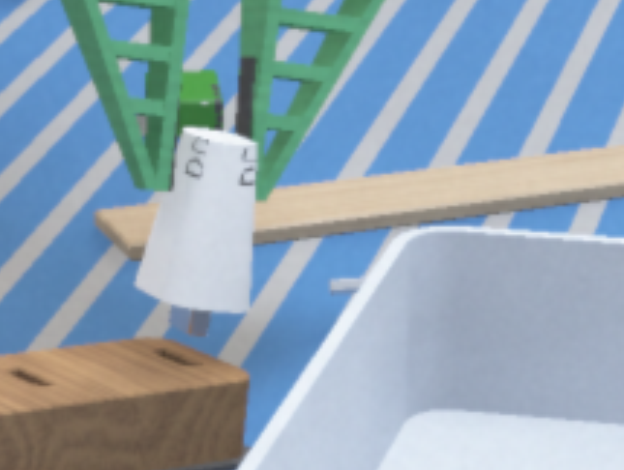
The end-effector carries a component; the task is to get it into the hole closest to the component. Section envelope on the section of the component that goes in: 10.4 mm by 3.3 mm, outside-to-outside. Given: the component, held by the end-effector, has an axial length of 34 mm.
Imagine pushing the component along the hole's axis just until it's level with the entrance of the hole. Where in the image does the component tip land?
[183, 361]
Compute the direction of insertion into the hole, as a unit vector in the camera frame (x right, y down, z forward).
[-0.11, 0.91, 0.39]
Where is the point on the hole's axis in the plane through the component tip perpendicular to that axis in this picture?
[178, 325]
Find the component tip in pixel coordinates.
[186, 329]
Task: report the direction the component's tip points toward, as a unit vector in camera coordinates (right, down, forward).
[-0.19, 0.93, 0.32]
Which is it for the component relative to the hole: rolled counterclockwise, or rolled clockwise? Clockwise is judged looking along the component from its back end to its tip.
clockwise
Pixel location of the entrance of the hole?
[175, 357]
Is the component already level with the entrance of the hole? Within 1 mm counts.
no
